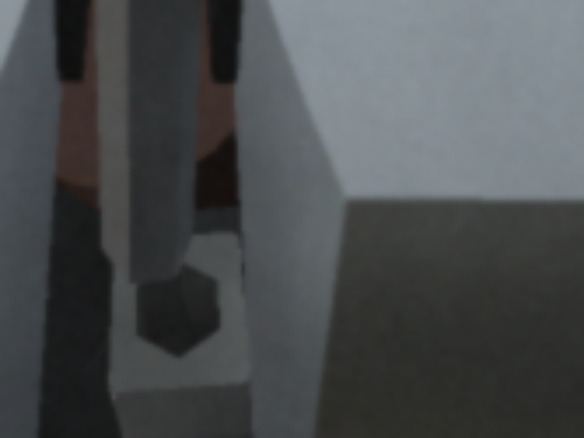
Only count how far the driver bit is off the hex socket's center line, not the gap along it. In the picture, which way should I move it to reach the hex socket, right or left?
right

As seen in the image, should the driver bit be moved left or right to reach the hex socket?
Right

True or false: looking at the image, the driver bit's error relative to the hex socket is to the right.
False

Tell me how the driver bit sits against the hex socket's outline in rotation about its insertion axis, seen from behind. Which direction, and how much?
Clockwise, 22.1 degrees

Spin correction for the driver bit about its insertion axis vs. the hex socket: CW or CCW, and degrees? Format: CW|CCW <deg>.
CCW 22.1

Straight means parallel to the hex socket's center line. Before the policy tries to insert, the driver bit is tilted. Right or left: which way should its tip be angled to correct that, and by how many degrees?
Right, 7.7 degrees

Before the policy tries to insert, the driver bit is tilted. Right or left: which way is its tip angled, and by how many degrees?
Left, 7.7 degrees

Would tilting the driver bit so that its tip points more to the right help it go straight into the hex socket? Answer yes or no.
yes
